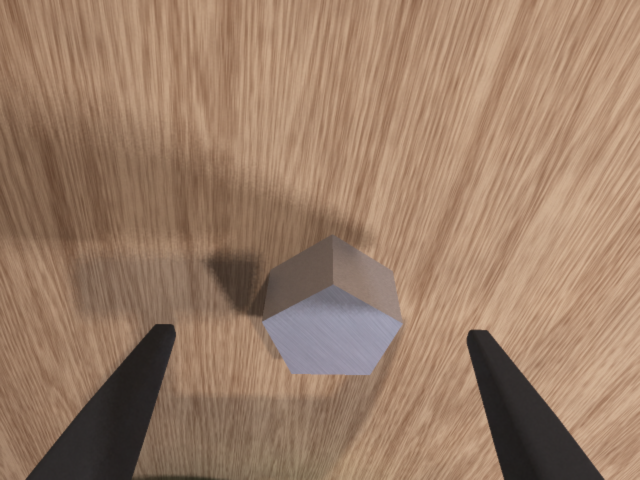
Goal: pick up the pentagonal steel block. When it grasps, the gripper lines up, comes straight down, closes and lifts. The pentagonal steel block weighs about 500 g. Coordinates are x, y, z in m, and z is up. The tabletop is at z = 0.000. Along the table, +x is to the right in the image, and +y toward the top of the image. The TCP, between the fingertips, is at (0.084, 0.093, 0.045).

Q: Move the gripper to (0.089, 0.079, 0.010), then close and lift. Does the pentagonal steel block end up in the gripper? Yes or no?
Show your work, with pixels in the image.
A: Open fingertips: (216, 292) and (451, 297)
Their height above the table: 0.010 m
Way in: clear.
The fingers overlap it by 0.022 m from their tips.
Width at the pads: 0.054 m
Once gripped, the pads press on it about 15° from head-on.
Weight: about 500 g
Center of mass: (331, 309), 0.003 m horizontally from the middle of where it's gripped
The pads can hold that.
Answer: Yes
